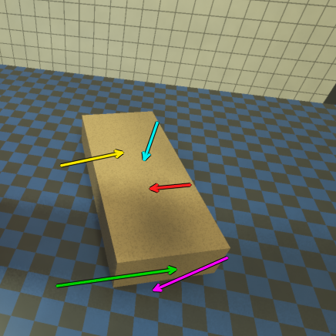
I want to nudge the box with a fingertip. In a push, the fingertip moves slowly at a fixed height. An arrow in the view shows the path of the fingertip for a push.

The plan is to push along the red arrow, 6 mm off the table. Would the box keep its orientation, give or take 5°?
Yes.

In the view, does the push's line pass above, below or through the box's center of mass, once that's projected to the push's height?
Through it

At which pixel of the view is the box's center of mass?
[136, 180]
